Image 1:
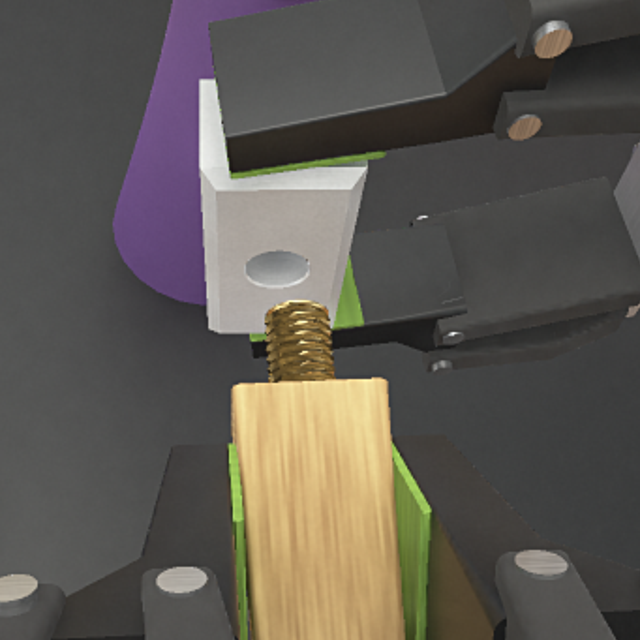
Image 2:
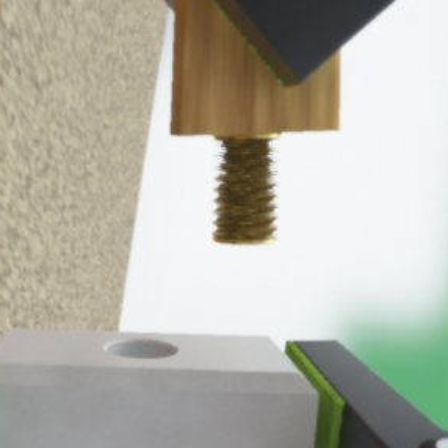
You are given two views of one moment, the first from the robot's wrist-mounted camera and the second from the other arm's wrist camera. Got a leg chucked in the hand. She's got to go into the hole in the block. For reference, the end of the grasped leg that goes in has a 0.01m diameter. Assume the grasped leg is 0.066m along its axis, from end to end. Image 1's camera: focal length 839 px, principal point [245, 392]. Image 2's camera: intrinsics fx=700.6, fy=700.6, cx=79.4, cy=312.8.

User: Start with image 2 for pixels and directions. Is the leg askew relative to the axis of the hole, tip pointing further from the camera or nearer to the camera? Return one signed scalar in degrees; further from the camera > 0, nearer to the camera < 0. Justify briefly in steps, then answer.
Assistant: If it were straight, the leg would be seen about 83° from end-on
It's seen about 81° from end-on
Its back end leans 83 - 81 = 2° nearer to the camera, so its tip points further from the camera
Answer: 2
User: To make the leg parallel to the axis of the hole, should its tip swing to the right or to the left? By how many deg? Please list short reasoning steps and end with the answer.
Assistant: Tip at [244, 240]
20 mm back along its center line: [247, 99]
If it were straight, that would be at [254, 100]
The difference has a component of 6.8 px to the left
At about 7.26 px/mm, that's 6.8 / 7.26 = 0.9 mm
Its back end leans asin(0.9 / 20) = 3° that way, so its tip points to the right
Answer: 3° left
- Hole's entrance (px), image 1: [277, 270]
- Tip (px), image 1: [296, 314]
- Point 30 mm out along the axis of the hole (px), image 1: [283, 428]
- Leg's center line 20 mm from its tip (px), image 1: [306, 439]
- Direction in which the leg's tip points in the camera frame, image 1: [-0.05, -0.92, 0.38]
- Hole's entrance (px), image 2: [141, 348]
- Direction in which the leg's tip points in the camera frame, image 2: [0.04, 0.97, 0.25]
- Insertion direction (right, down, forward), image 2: [-0.02, 0.97, 0.22]
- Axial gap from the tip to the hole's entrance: 17.4 mm
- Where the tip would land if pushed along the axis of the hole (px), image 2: [236, 353]
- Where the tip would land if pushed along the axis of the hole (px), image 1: [291, 219]
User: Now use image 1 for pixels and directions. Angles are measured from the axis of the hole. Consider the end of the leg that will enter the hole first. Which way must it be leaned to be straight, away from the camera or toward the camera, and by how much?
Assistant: Away from the camera, 3°
